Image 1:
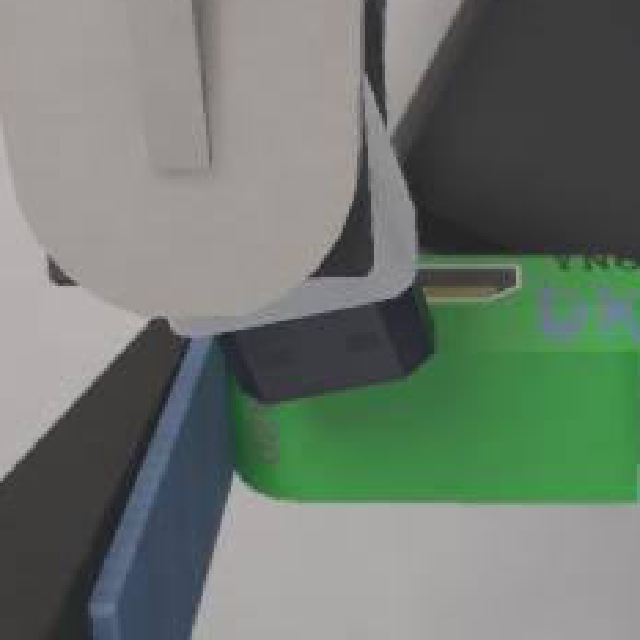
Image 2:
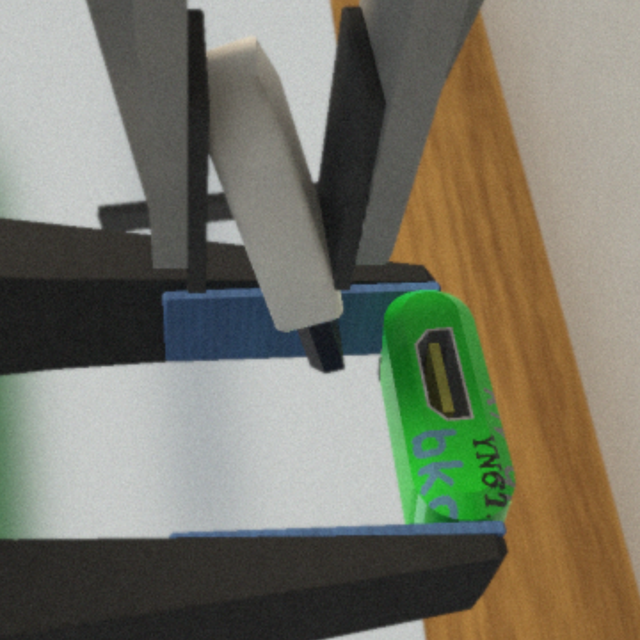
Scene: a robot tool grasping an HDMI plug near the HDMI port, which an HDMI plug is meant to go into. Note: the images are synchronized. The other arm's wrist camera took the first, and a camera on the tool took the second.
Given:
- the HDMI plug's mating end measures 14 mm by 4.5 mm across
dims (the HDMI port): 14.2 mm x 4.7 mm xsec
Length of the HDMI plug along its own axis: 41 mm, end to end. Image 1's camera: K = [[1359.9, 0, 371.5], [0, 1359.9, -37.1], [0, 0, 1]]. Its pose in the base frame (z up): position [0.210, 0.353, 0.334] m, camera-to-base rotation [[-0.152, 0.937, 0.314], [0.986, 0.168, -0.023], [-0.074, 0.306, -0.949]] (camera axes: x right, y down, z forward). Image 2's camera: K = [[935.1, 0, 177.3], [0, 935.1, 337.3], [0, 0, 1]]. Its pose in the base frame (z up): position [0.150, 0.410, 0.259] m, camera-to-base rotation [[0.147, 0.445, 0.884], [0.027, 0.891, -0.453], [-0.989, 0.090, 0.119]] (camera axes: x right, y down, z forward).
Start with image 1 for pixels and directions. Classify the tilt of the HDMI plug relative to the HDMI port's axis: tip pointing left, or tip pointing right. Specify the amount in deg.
14.4° right

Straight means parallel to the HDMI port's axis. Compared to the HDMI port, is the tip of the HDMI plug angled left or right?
Right.

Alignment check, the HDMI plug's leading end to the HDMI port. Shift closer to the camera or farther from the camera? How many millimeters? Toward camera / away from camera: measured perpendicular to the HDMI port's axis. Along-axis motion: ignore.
14 mm farther

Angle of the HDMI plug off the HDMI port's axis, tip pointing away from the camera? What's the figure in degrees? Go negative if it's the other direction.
12.2

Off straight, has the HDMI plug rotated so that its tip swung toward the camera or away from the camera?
Away from the camera
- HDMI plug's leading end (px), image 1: (338, 369)
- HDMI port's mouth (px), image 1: (426, 283)
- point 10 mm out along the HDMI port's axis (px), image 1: (422, 167)
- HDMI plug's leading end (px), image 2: (324, 340)
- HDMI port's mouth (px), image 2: (441, 373)
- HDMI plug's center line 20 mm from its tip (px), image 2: (283, 221)
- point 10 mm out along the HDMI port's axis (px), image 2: (448, 326)
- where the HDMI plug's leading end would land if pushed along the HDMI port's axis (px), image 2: (324, 348)
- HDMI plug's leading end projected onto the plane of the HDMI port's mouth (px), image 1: (339, 392)
